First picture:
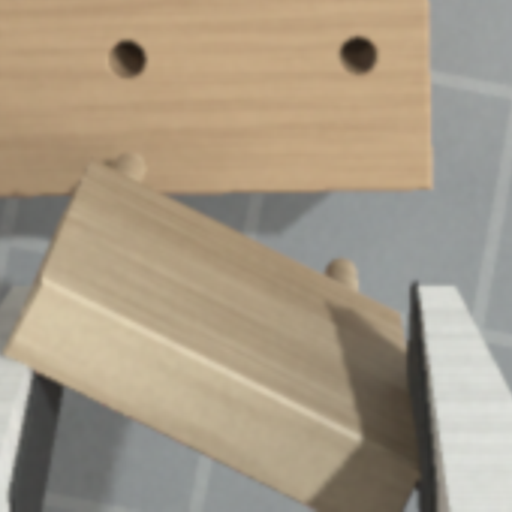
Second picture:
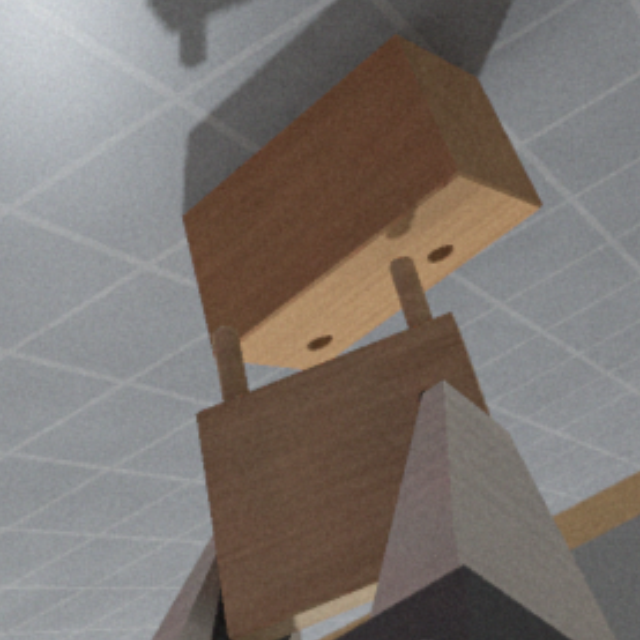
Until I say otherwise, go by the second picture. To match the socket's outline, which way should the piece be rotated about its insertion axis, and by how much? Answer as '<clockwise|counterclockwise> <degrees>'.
counterclockwise 28

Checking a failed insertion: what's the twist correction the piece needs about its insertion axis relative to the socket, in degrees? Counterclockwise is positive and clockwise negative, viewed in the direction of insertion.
28°

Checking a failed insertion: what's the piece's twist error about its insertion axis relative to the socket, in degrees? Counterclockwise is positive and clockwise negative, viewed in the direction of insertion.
-28°

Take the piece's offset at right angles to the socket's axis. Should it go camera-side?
No.

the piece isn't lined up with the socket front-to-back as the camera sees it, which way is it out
forward, toward the camera

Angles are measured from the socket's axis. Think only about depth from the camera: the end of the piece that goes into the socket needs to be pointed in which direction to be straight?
Toward the camera

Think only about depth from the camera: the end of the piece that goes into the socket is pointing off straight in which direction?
Away from the camera

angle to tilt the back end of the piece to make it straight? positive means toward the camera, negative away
-3°

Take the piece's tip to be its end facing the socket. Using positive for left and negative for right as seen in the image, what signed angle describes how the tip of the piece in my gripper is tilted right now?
-3°

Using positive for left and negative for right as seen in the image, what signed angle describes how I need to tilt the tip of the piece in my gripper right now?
3°

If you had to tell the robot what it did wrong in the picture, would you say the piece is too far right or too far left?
I'd say it's too far left.

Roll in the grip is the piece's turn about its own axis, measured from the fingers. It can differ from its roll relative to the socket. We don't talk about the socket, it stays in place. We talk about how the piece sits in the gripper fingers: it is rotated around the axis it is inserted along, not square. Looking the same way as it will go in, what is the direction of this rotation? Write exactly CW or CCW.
CW

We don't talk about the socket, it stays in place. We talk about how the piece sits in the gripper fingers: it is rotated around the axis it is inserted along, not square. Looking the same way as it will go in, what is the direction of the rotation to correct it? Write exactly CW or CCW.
CCW

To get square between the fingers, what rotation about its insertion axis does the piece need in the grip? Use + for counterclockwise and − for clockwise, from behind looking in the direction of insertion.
27°
